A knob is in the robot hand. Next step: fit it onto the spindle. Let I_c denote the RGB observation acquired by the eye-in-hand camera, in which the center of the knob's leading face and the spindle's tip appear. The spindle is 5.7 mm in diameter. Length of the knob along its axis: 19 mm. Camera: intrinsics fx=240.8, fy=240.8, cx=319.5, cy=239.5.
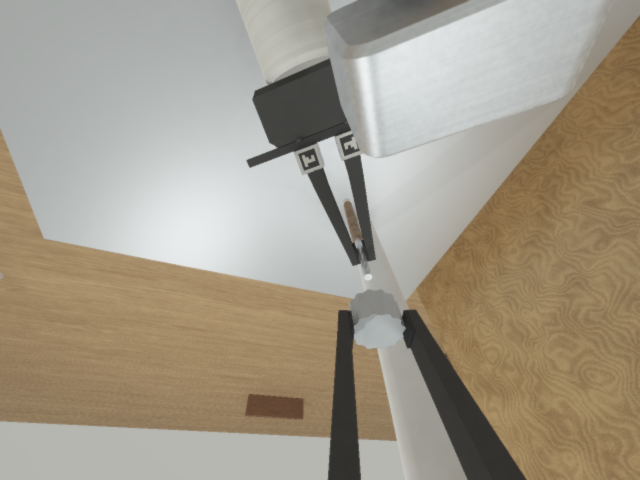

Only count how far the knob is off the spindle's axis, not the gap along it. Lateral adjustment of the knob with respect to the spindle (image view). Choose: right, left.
Right

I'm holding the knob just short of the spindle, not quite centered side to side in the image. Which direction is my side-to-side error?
Leftward.
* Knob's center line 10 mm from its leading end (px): (375, 319)

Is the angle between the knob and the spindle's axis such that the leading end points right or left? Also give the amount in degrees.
Right, 2°

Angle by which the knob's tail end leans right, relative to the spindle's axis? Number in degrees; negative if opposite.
-2

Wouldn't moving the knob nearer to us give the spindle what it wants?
No
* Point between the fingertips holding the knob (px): (375, 318)
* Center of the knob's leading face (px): (372, 306)
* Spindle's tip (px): (368, 277)
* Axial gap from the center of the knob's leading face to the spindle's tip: 30.5 mm
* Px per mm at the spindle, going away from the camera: 1.1
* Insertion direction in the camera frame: [-0.01, -0.49, 0.87]
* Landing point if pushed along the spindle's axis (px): (364, 276)
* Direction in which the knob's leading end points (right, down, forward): [0.03, -0.52, 0.86]
